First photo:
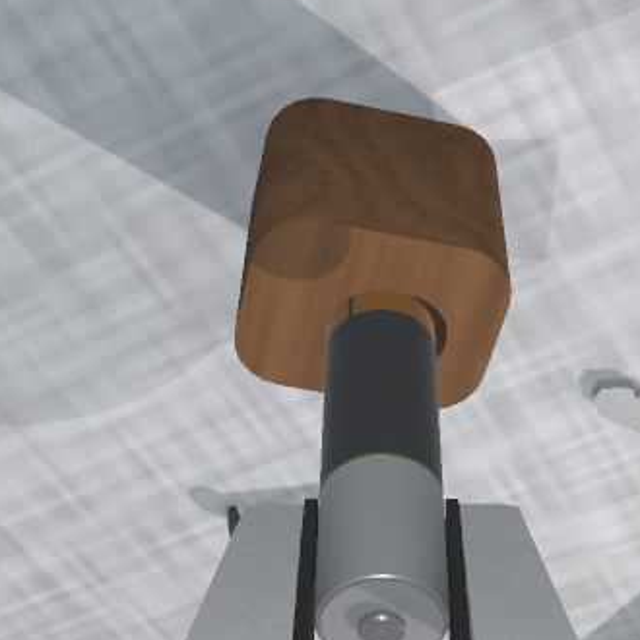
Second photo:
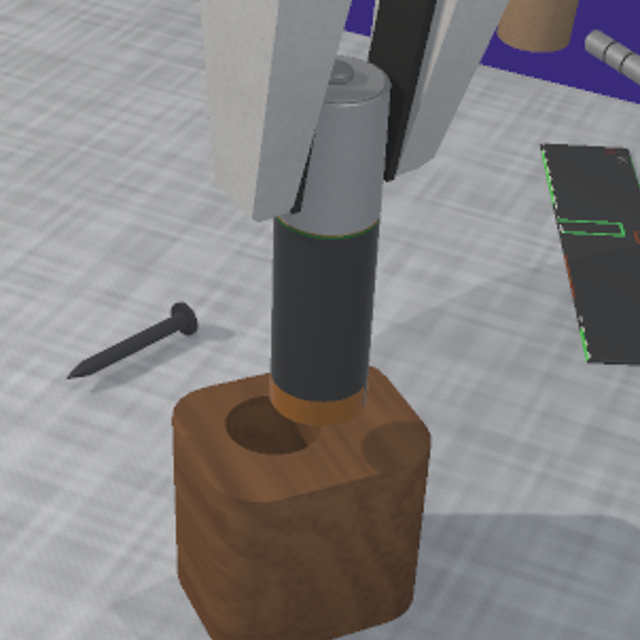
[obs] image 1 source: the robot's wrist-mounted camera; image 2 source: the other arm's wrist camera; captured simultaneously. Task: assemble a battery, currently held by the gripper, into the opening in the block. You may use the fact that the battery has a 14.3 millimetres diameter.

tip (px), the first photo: (380, 330)
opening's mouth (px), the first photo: (394, 335)
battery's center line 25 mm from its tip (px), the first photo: (381, 460)
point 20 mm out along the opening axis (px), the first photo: (396, 430)
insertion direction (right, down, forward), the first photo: [0.00, -0.60, 0.80]
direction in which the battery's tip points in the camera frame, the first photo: [0.00, -0.60, 0.80]
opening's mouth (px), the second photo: (273, 424)
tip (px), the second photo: (318, 398)
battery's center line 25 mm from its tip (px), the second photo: (325, 251)
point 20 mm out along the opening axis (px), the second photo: (276, 315)
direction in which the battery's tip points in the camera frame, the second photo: [-0.08, 0.72, 0.68]
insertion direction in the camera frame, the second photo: [-0.08, 0.73, 0.68]
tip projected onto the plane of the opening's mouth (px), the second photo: (315, 446)
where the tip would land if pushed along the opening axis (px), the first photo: (380, 289)

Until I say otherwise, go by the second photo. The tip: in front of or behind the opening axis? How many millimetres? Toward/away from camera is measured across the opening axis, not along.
5 mm in front

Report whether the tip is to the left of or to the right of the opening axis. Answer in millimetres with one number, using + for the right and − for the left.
7
